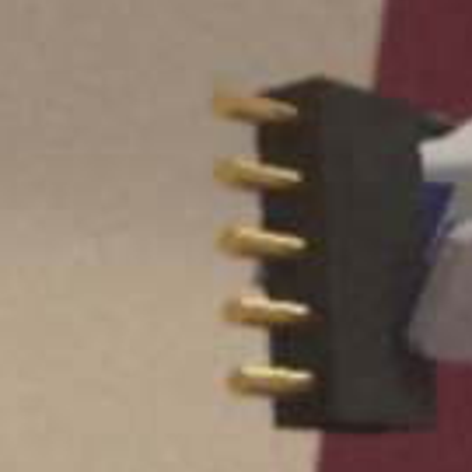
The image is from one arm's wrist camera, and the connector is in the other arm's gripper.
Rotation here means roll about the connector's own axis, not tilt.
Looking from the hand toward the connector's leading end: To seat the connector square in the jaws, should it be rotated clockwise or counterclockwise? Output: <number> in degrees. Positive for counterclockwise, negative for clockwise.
30

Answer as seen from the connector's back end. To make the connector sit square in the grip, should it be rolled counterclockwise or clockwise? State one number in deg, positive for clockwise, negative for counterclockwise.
-30

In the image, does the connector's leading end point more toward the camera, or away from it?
Toward
